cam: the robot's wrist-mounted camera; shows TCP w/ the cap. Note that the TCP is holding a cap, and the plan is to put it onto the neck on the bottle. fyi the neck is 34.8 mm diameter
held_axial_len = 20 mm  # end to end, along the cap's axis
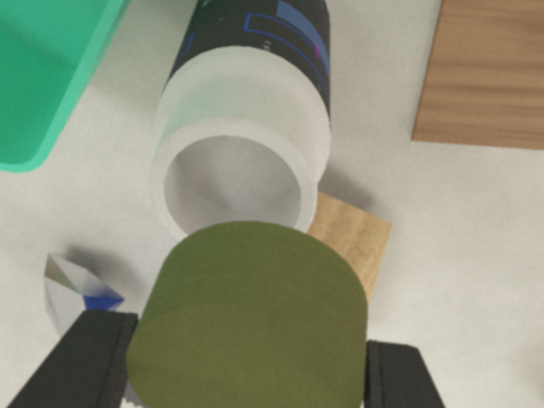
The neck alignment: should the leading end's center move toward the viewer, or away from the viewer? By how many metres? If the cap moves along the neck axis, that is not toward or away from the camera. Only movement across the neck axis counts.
0.0036 m toward
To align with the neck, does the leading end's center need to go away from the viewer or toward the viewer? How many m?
0.0036 m toward
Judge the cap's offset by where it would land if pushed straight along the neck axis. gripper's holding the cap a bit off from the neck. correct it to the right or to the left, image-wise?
to the left
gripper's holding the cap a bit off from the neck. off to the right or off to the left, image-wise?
to the right
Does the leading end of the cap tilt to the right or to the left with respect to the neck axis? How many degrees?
5° right
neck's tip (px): [232, 199]
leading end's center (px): [262, 307]
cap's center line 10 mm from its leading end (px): [253, 347]
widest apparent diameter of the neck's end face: 164 px
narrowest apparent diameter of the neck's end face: 136 px
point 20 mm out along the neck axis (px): [221, 263]
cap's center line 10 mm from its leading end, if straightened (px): [258, 348]
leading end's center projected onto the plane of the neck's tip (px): [271, 220]
